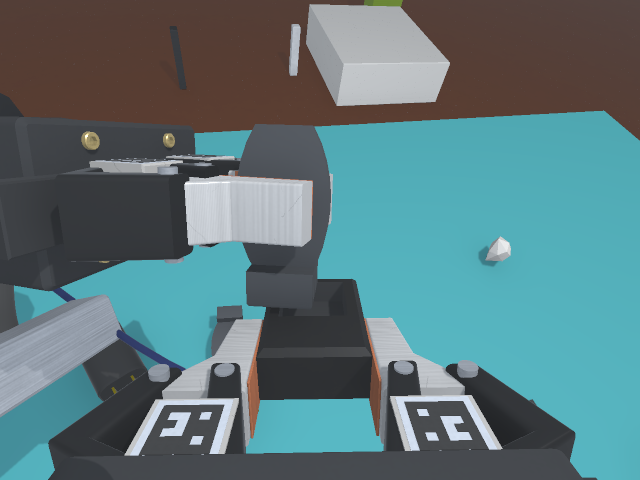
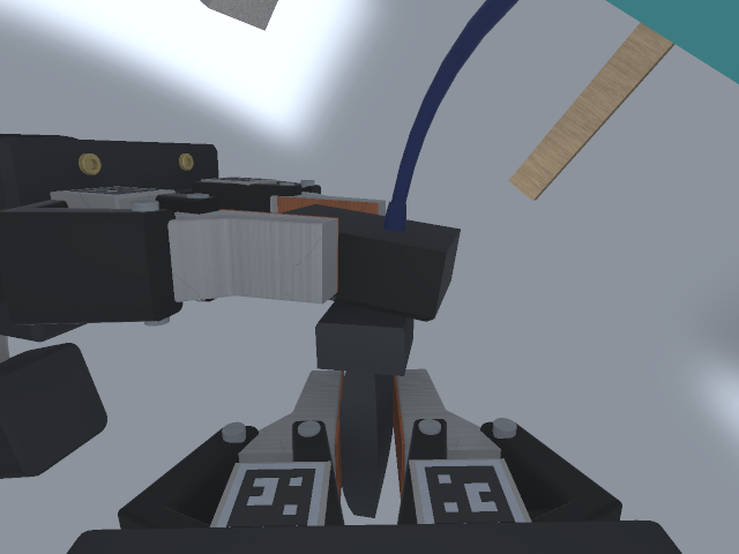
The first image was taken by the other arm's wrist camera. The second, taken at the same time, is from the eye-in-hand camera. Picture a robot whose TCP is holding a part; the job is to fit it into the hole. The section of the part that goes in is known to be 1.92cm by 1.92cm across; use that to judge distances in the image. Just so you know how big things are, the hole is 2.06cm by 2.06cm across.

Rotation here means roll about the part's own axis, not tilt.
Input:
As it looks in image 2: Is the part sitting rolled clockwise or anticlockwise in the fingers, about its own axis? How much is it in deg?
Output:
12 degrees clockwise
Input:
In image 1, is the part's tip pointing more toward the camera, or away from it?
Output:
Away
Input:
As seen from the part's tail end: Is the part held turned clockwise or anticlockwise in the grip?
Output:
Anticlockwise
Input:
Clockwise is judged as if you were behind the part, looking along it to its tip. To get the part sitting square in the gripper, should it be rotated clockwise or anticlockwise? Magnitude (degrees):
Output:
12 degrees clockwise
